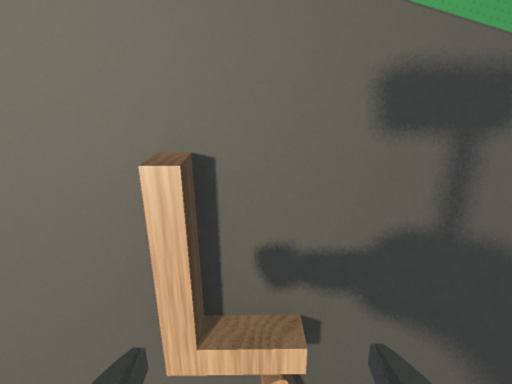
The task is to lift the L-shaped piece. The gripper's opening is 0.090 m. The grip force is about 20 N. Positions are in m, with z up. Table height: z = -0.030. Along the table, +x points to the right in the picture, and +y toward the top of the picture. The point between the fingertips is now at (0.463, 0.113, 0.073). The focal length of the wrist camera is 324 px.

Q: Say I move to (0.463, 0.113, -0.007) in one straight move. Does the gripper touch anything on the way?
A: Yes.

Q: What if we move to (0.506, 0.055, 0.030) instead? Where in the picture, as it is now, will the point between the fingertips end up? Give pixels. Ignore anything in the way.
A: (329, 371)

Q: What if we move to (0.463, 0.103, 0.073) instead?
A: (258, 372)
